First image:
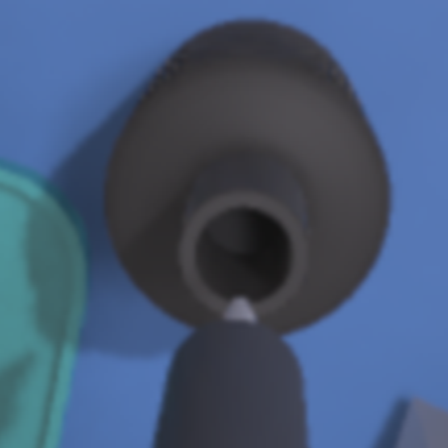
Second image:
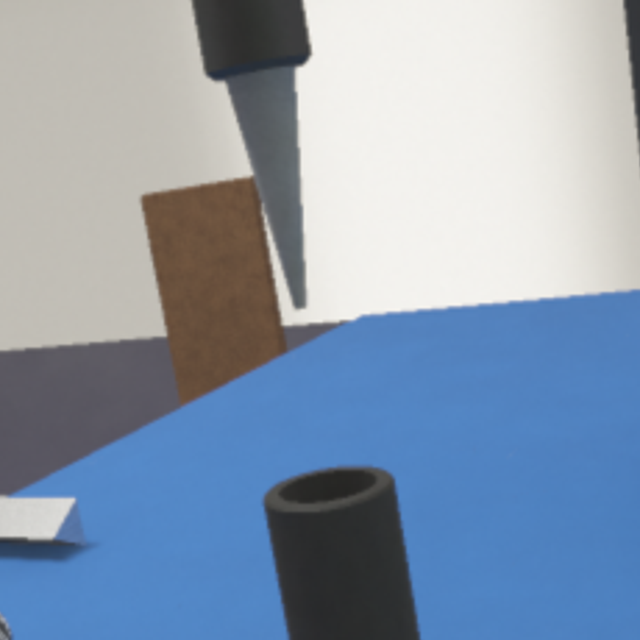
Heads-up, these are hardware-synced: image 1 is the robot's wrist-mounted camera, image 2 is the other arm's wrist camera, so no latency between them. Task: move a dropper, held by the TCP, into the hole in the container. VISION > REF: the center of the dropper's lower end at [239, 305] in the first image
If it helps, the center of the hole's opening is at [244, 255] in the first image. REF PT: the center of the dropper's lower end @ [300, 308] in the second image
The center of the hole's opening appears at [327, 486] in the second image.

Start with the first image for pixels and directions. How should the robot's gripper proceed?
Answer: It's lined up and straight, so guide it straight in.
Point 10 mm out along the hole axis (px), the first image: [243, 273]
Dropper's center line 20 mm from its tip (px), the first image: [236, 354]
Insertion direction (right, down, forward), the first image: [0.04, -0.09, 0.99]
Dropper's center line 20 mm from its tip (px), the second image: [273, 151]
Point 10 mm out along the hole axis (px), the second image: [315, 413]
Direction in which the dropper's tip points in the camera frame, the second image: [0.18, 0.97, 0.19]
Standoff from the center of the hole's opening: 23.9 mm
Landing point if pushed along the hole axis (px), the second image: [331, 485]
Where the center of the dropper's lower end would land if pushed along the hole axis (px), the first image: [242, 258]
